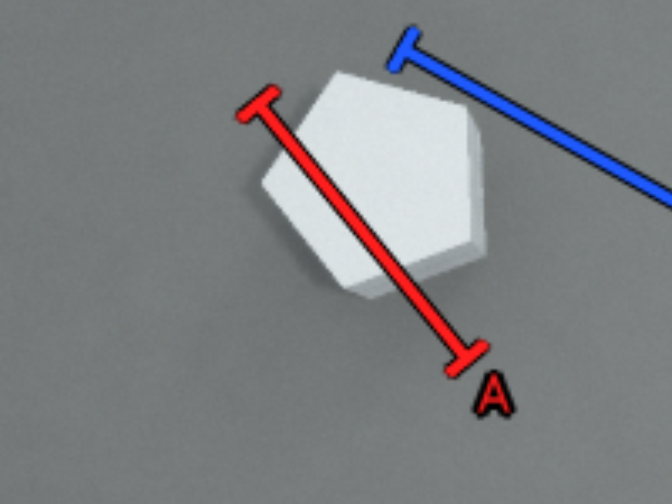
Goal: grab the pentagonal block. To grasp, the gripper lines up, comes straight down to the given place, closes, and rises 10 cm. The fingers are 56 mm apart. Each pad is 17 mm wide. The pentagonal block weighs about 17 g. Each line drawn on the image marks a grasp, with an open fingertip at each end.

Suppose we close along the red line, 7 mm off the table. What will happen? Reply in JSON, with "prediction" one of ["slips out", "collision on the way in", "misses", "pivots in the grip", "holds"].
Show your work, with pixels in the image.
Open fingertips: (258, 104) and (466, 358)
Way in: clear.
The fingers overlap it by 18 mm from their tips.
Width at the pads: 30 mm
Once gripped, the pads press on it about 20° from head-on.
Weight: about 17 g
Center of mass: (388, 189), 9 mm horizontally from the middle of where it's gripped
The pads can hold that.
Answer: {"prediction": "holds"}
